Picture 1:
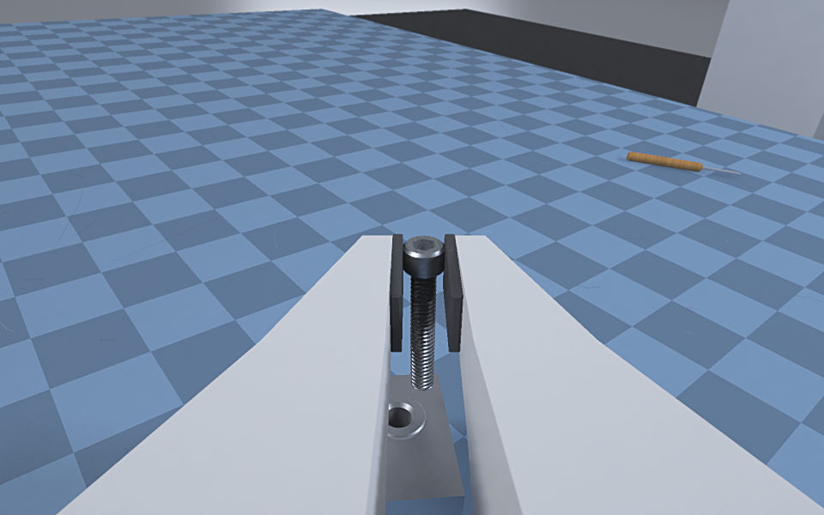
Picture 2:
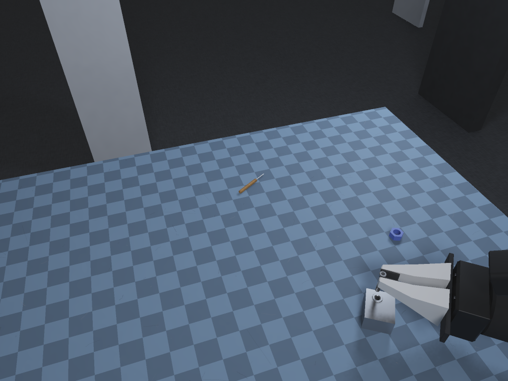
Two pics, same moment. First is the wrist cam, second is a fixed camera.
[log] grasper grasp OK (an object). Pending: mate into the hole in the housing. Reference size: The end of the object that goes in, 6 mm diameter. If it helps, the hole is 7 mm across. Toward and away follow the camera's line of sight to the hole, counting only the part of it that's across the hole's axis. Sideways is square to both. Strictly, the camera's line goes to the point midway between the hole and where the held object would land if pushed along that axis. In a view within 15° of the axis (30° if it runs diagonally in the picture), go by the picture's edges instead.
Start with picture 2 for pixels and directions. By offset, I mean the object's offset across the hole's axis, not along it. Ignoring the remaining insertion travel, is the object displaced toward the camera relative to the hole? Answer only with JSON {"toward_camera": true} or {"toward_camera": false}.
{"toward_camera": false}
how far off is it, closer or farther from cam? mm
farther, 5 mm
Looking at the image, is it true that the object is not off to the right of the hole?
Yes
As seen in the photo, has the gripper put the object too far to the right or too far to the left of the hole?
It has put it too far to the left.
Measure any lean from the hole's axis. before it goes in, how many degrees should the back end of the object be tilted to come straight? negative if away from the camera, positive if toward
-3°
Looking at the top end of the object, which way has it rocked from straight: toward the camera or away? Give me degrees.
Toward the camera, 3°
